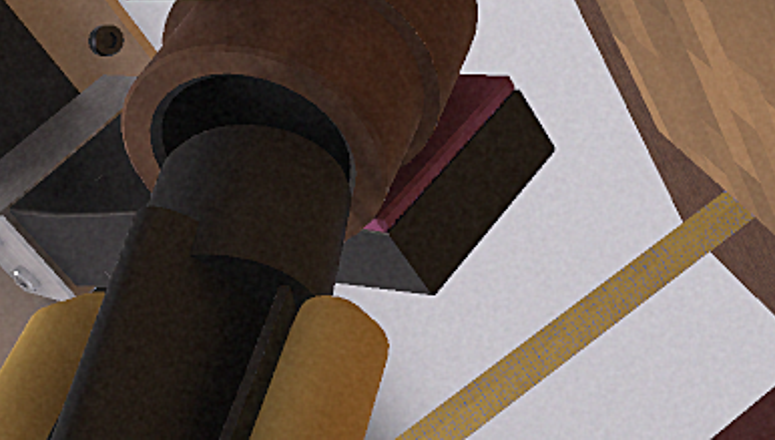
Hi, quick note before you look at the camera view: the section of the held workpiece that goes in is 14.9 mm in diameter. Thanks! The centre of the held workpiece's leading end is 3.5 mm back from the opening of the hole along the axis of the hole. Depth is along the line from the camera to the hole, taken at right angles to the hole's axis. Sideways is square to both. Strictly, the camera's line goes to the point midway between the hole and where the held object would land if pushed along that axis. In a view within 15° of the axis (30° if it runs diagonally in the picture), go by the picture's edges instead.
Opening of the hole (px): (253, 157)
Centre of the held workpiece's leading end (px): (258, 186)
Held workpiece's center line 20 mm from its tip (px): (197, 403)
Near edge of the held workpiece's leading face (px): (291, 132)
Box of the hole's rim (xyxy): [157, 80, 347, 228]
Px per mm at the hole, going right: 12.4
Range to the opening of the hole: 11.8 cm
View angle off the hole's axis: 46 degrees
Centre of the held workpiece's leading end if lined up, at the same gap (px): (236, 185)
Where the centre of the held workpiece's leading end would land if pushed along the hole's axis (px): (274, 158)
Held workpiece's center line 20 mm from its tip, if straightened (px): (142, 382)

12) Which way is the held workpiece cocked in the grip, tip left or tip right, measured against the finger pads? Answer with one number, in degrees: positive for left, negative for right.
+5

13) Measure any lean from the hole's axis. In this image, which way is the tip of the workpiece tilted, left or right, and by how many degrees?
Left, 11 degrees

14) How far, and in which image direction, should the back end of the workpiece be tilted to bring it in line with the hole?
11° to the left

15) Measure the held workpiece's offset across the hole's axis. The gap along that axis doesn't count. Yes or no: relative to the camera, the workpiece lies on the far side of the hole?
No

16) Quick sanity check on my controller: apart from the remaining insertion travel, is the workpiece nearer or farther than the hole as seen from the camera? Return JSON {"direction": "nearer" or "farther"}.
{"direction": "nearer"}

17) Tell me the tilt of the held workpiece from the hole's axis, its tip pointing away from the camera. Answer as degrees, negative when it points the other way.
-1

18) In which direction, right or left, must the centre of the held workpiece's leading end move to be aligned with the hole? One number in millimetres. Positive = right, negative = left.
-1.5

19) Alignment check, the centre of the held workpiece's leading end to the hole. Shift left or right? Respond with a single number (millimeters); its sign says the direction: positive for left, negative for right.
+1.5
